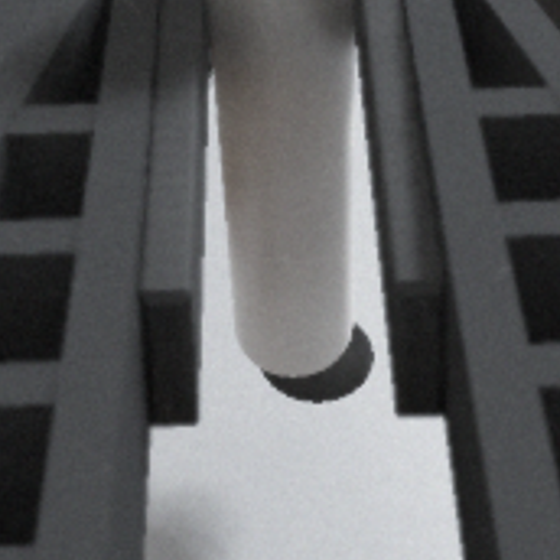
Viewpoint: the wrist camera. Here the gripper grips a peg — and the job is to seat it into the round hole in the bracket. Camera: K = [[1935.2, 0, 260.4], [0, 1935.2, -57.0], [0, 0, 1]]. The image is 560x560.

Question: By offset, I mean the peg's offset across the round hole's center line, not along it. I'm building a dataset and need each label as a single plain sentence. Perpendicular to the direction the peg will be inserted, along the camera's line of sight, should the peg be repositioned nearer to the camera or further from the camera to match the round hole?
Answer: It should be repositioned further from the camera.
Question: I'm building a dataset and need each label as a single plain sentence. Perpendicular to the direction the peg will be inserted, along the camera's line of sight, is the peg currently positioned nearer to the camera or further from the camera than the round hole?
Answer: It is positioned nearer to the camera.
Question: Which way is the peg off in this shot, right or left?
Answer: It's off to the left.
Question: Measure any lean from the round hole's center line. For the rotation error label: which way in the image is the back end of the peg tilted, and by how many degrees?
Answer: Left, 2°
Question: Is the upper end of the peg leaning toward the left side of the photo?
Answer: Yes
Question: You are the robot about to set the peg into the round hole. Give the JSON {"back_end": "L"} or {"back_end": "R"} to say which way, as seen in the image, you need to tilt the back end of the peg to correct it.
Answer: {"back_end": "R"}
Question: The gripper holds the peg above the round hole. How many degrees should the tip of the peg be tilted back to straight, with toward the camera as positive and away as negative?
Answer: +9°
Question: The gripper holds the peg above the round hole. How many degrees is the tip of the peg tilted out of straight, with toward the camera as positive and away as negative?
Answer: -9°
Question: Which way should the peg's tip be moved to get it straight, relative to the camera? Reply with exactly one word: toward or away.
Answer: toward
